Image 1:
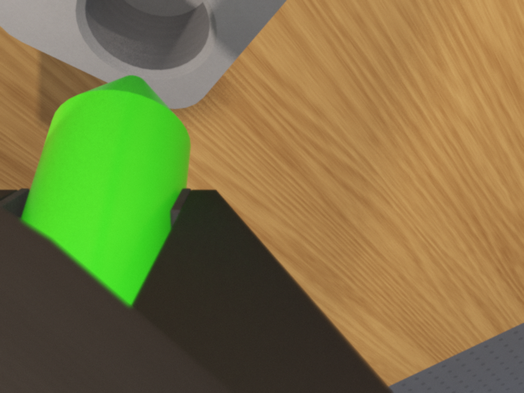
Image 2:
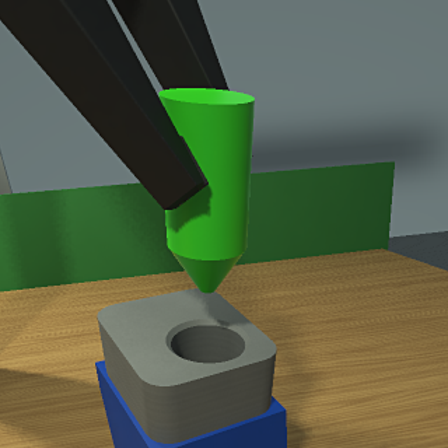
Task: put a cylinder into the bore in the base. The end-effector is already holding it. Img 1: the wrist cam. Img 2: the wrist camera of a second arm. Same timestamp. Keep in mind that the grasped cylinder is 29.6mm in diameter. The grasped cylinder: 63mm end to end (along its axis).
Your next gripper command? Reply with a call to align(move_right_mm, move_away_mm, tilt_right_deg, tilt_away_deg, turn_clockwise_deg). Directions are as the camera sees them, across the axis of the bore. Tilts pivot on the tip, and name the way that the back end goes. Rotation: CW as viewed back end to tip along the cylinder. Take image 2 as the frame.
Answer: align(0.3, 0.2, 0, 0, 0)

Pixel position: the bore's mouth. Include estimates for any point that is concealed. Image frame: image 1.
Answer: (147, 26)

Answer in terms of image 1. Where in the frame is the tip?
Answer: (133, 85)

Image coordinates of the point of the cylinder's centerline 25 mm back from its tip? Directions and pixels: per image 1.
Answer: (117, 166)

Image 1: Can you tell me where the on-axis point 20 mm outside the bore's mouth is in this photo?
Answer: (136, 78)

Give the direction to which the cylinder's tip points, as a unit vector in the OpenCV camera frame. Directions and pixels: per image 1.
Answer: [0.00, -0.80, 0.60]

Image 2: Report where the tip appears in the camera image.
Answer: (207, 289)

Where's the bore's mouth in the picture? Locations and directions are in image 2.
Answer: (208, 339)

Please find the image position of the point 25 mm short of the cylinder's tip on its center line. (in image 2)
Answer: (207, 224)

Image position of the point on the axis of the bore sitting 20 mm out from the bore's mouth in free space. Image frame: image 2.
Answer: (208, 296)

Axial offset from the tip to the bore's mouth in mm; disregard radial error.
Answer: 22.8 mm

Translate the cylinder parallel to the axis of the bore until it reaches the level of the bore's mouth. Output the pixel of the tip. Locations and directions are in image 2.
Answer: (207, 339)

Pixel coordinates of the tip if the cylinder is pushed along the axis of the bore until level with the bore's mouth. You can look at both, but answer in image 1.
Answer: (145, 26)

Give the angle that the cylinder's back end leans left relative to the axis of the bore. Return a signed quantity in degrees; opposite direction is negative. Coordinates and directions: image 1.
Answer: 0
